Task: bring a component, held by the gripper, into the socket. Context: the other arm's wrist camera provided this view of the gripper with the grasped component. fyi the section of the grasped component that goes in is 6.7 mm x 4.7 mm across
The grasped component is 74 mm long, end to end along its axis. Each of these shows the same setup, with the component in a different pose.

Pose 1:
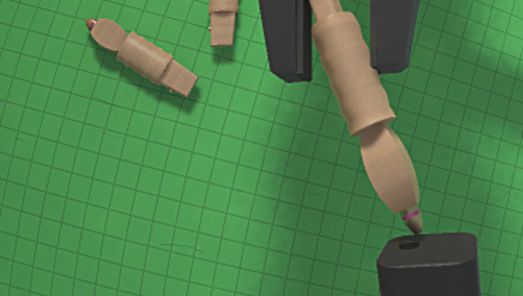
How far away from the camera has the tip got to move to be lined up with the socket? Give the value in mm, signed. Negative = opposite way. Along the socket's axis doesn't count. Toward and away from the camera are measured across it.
-3.3
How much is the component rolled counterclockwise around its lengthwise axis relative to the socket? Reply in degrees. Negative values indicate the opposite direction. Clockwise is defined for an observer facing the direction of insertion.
+2
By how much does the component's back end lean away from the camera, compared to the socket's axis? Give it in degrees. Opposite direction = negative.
+9
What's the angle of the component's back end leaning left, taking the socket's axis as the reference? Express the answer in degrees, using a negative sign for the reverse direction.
+19

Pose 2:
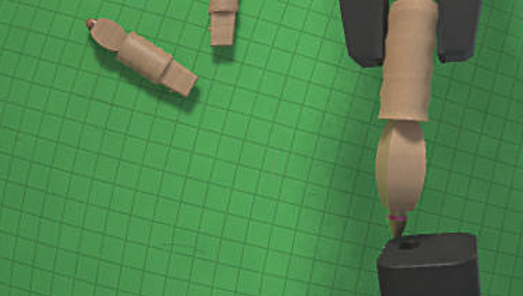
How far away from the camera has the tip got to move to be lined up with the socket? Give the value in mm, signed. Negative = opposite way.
-3.3
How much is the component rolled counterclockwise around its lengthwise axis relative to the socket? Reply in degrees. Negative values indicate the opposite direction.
+23
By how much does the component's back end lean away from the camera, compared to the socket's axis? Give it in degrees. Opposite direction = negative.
+5
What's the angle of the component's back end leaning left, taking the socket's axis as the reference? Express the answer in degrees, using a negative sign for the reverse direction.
-8

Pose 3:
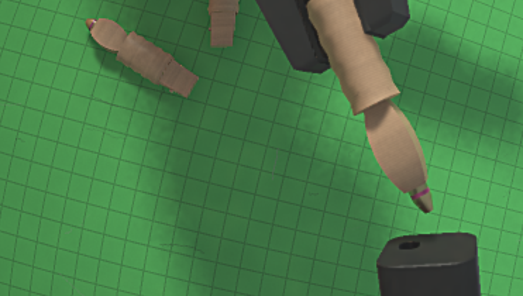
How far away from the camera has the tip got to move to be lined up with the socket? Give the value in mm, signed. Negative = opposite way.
-0.2
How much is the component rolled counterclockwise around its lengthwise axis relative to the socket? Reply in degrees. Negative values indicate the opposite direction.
+3
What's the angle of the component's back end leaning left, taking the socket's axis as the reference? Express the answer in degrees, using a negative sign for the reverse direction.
+22
